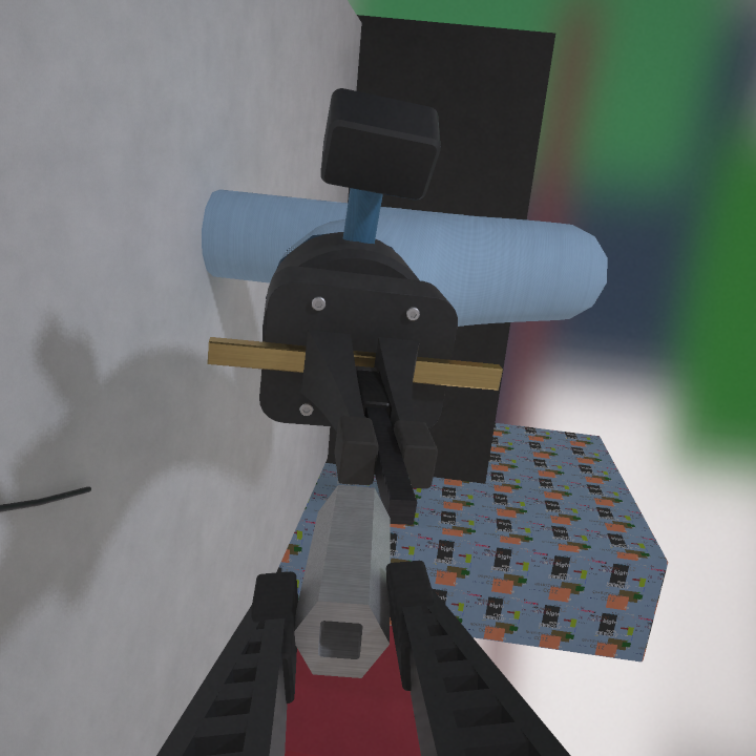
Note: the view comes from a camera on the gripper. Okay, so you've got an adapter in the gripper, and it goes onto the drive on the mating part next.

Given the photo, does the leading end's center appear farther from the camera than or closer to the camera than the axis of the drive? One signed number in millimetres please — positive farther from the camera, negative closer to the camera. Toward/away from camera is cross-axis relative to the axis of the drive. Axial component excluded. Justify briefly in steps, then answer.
Leading end at [354, 514], drive at [401, 512]
Gap along the axis ≈ 2.6 mm
Pushed straight on, it lands at [353, 507]
Its miss has a component of 15.6 px closer to the camera
Scale that way ≈ 3.79 px/mm
Offset = 15.6 / 3.79 = 4.1 mm
So: -4.1

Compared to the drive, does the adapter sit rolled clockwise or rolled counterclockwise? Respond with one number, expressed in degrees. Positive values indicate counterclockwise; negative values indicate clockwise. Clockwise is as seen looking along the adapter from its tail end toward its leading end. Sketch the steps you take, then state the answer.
Across its leading end, its midline runs from [320, 511] to [387, 517]
Matched to the drive, that would run from [320, 509] to [387, 518]
So it's rolled about 3° counterclockwise
So: 3

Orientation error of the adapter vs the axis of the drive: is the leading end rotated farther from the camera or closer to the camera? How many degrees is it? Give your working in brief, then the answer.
Leading end at [354, 514]
30 mm back along its center line: [345, 593]
If it were straight, that would be at [369, 605]
The difference has a component of 15.7 px closer to the camera
At about 4.53 px/mm, that's 15.7 / 4.53 = 3.5 mm
Its tail end leans asin(3.5 / 30) = 7° that way, so its leading end points farther from the camera
So: 7° farther

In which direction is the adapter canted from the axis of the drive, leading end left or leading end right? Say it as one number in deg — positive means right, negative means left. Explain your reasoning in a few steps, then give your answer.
Leading end at [354, 514]
30 mm back along its center line: [345, 593]
If it were straight, that would be at [369, 605]
The difference has a component of 20.2 px left
At about 5.64 px/mm, that's 20.2 / 5.64 = 3.6 mm
Its tail end leans asin(3.6 / 30) = 7° that way, so its leading end points right
So: 7

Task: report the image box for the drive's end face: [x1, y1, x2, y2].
[386, 499, 417, 524]

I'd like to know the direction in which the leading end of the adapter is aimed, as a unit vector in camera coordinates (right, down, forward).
[0.00, -0.27, 0.96]
